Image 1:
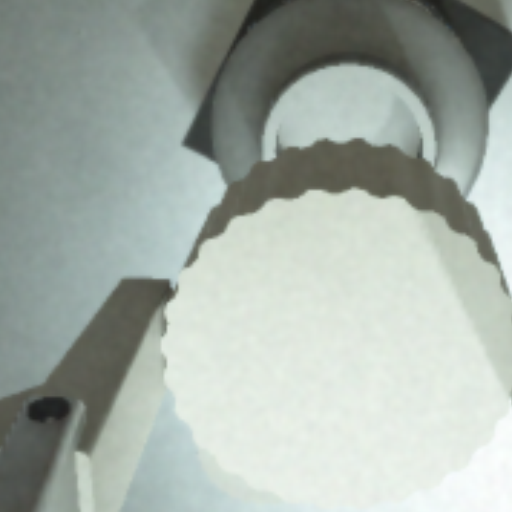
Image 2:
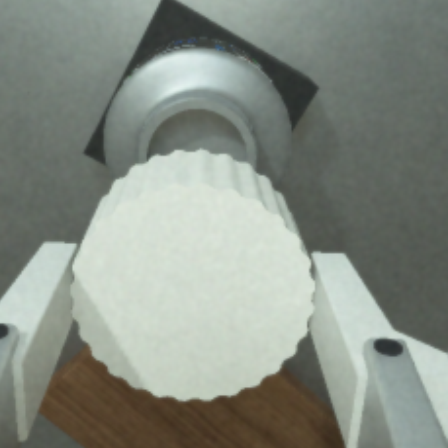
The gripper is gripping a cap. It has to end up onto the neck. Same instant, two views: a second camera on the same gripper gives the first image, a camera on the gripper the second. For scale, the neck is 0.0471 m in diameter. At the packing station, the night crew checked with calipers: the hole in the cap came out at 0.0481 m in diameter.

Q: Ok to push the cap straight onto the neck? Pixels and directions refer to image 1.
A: Yes. It's lined up and straight, so guide it straight on.
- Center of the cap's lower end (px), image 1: (344, 285)
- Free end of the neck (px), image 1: (348, 151)
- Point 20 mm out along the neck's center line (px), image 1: (348, 173)
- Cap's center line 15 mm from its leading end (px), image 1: (342, 324)
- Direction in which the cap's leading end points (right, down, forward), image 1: [0.03, -0.36, 0.93]
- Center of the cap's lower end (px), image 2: (193, 249)
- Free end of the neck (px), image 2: (197, 158)
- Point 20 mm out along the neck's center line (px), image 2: (196, 173)
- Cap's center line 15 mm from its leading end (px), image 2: (192, 275)
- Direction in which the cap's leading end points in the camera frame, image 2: [0.01, -0.36, 0.93]
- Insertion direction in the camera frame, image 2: [0.02, -0.36, 0.93]
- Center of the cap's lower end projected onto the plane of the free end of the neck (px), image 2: (197, 158)
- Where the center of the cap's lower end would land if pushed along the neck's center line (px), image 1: (349, 151)
